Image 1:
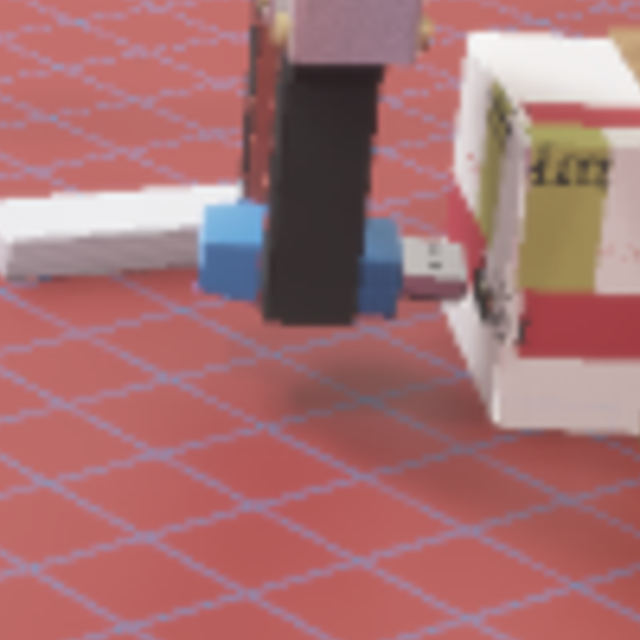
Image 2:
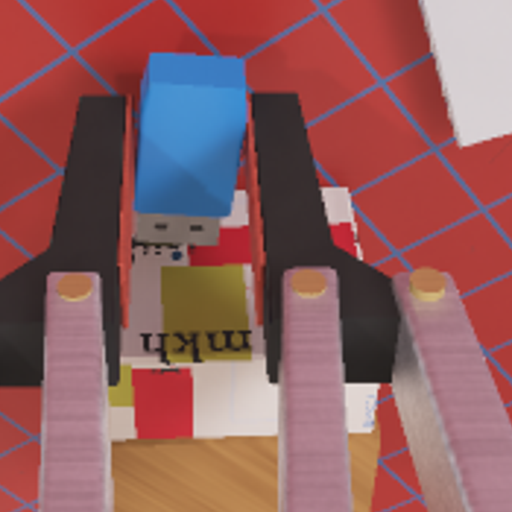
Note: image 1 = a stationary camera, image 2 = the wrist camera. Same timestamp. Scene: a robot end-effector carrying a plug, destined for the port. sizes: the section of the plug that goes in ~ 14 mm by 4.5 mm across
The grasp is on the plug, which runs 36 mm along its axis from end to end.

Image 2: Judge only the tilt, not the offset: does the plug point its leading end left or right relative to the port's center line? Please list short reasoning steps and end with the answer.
Leading end at (176, 235)
30 mm back along its center line: (193, 101)
If it were straight, that would be at (173, 98)
The difference has a component of 20.2 px right
At about 6.35 px/mm, that's 20.2 / 6.35 = 3.2 mm
Its rear end leans asin(3.2 / 30) = 6° that way, so its leading end points left
Answer: left
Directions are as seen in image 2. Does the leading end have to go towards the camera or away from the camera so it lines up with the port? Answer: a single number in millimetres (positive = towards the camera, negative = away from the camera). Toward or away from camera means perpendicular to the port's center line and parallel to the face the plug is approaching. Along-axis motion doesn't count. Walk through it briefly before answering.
Image 2: leading end at (176, 235), port at (176, 235)
Image 1: leading end at (463, 276), port at (482, 299)
Let g be the gap along the axis, d the offset away from image 2's camera, and s the offset to the right in image 2
s ≈ 0.1 mm
In image 2 it looks 0.0 mm out along the axis: 0.72 g + 0.69 d = 0.0
In image 1 it looks -3.0 mm across the axis (down is positive): 0.93 d - 0.36 s = -3.0
Solving: g = 3.1 mm, d = -3.2 mm
Answer: -3.2
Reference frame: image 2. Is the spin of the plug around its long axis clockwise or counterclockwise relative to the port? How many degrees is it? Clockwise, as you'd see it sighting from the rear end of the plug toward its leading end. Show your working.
Across its leading end, its midline runs from (136, 233) to (216, 238)
Matched to the port, that would run from (136, 233) to (216, 237)
So it's rolled about 1° clockwise
Answer: 1° clockwise
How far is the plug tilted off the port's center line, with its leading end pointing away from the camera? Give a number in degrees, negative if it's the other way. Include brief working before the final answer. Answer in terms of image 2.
Leading end at (176, 235)
30 mm back along its center line: (193, 101)
If it were straight, that would be at (173, 98)
The difference has a component of 3.5 px towards the camera
At about 3.83 px/mm, that's 3.5 / 3.83 = 0.9 mm
Its rear end leans asin(0.9 / 30) = 2° that way, so its leading end points away from the camera
Answer: +2
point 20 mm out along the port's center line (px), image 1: (337, 292)
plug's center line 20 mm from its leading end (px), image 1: (317, 260)
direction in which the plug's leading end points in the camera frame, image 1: [0.99, 0.11, -0.09]
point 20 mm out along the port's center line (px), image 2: (173, 148)
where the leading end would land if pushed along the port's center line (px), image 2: (177, 247)
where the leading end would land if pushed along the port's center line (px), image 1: (484, 278)
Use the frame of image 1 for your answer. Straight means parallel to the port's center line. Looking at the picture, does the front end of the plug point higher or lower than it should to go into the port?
lower
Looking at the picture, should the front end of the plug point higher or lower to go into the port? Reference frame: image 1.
higher
